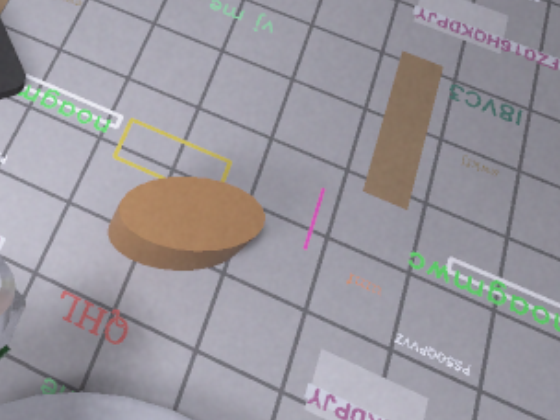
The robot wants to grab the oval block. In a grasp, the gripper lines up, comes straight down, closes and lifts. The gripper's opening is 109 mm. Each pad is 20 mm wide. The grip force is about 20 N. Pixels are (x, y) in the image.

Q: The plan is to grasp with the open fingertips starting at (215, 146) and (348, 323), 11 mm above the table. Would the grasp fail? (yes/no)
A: yes
